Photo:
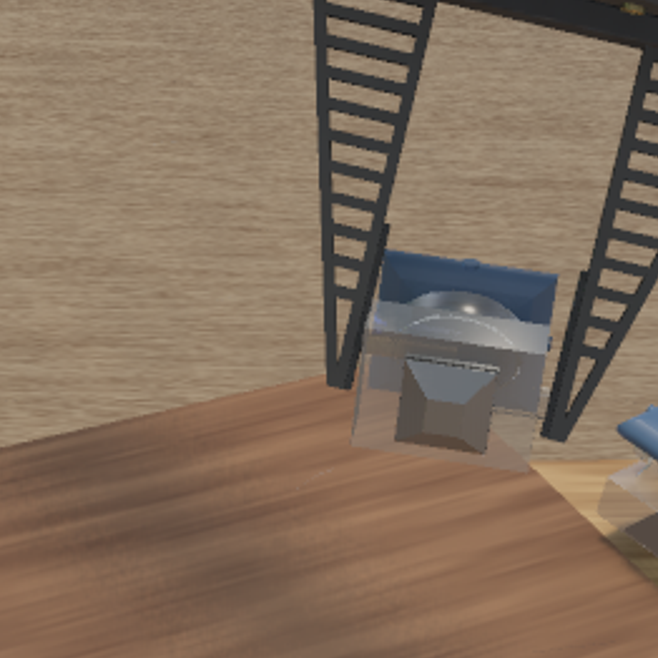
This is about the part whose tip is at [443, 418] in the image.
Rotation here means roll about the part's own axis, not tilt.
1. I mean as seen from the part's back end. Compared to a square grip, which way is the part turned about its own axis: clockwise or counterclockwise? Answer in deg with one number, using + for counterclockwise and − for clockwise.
-6
